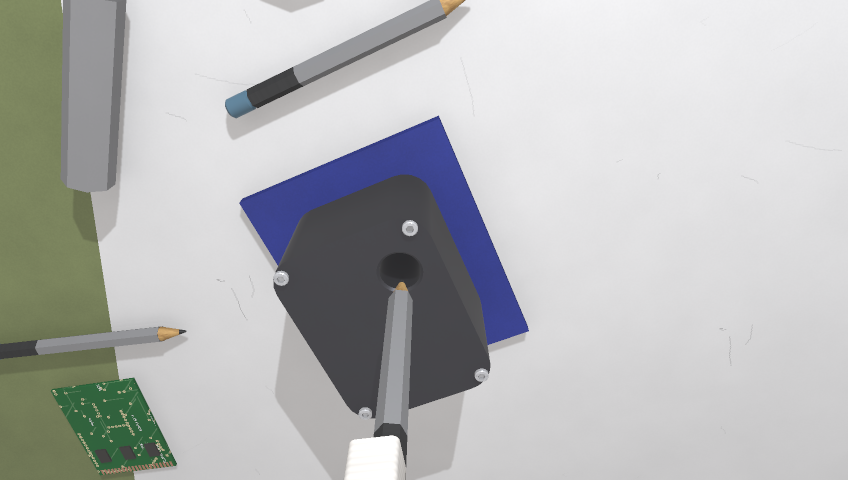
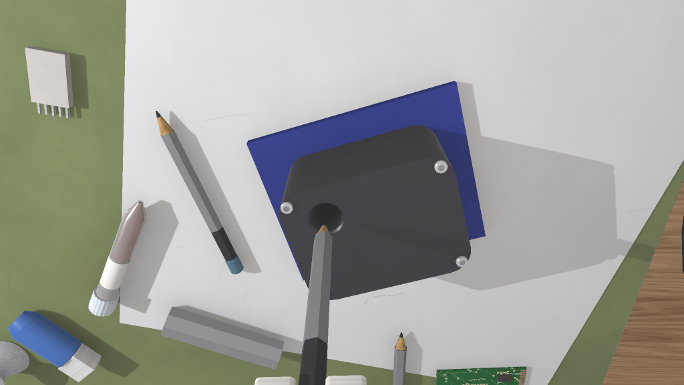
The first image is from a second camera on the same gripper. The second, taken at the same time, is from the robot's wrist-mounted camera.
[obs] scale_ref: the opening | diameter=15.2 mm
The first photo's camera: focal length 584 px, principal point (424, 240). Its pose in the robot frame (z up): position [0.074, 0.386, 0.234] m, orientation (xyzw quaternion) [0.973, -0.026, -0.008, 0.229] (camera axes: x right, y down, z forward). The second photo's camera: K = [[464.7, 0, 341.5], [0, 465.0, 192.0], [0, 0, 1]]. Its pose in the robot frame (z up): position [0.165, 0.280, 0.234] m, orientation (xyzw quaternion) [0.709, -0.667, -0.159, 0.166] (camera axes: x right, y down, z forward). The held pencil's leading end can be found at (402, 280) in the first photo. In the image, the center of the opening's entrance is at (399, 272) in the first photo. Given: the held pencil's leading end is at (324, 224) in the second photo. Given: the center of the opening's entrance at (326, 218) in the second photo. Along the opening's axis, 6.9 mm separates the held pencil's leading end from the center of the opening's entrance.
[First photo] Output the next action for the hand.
It's lined up and straight, so push it straight in.

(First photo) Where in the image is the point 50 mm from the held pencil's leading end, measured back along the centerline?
(395, 372)

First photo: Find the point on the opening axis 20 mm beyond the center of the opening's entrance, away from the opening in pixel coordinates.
(397, 302)

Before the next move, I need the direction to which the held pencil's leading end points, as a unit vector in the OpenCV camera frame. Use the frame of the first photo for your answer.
[0.00, -0.45, 0.89]

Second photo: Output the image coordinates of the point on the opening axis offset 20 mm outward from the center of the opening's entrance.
(324, 242)

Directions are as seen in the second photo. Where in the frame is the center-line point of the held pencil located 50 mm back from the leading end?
(318, 297)

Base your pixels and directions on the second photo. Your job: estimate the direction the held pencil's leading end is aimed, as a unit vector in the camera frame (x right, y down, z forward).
[0.01, -0.45, 0.89]

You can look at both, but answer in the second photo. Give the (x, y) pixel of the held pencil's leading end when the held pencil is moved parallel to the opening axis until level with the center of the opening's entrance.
(324, 216)

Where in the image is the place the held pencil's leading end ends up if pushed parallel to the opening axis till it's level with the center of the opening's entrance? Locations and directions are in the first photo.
(402, 270)
